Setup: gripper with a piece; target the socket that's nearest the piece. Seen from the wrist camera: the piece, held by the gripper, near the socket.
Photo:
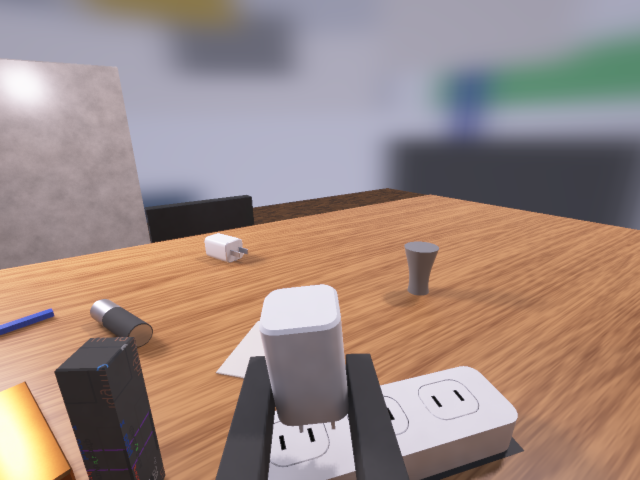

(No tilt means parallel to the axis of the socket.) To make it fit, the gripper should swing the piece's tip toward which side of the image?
Left

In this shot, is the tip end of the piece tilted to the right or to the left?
It's tilted to the right.

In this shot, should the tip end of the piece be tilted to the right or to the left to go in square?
It should be tilted to the left.

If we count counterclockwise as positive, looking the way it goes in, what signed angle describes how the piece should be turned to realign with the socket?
14°

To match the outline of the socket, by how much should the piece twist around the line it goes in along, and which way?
Anticlockwise, 14°.

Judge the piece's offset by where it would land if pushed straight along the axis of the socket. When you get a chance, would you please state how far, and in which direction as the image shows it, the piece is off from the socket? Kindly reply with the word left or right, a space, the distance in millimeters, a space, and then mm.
right 8.7 mm

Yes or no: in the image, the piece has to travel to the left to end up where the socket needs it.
Yes

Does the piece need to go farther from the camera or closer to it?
Farther from the camera, by 5.0 mm.

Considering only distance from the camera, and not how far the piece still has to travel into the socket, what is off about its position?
It is too close to the camera
